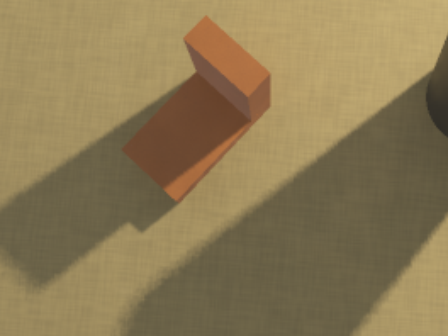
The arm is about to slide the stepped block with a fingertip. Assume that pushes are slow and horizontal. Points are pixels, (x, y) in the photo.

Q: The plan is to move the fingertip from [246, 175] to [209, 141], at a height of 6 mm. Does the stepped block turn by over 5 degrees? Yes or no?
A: Yes
